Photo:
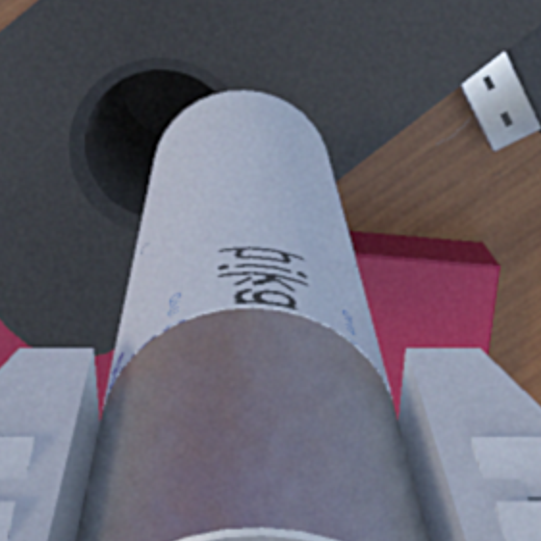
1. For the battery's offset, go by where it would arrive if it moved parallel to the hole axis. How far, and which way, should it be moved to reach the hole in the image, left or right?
10 mm left
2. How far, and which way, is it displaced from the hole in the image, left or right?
10 mm right
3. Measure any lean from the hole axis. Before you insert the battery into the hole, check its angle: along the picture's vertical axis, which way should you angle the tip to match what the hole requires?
Down
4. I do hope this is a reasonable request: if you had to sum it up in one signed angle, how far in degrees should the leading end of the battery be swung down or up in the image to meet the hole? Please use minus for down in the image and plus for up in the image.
-5.6°
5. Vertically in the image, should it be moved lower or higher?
Lower
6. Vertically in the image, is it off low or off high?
High
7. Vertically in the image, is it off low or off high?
High
